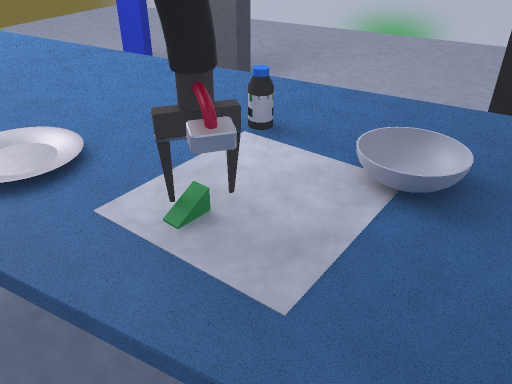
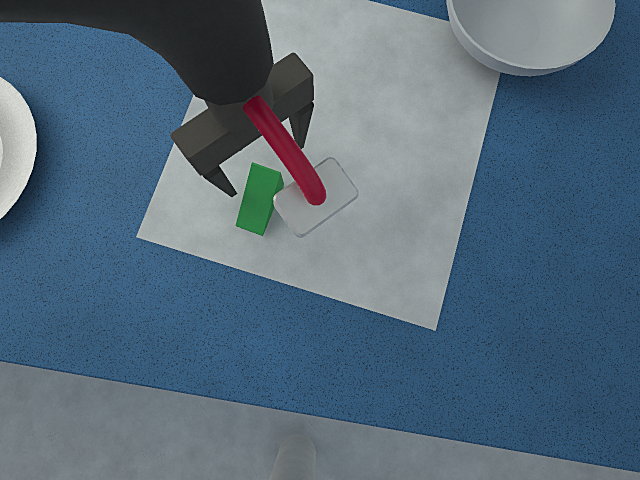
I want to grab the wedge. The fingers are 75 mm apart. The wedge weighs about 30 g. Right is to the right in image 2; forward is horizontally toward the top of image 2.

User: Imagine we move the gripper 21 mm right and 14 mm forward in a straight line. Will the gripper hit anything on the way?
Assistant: Yes.
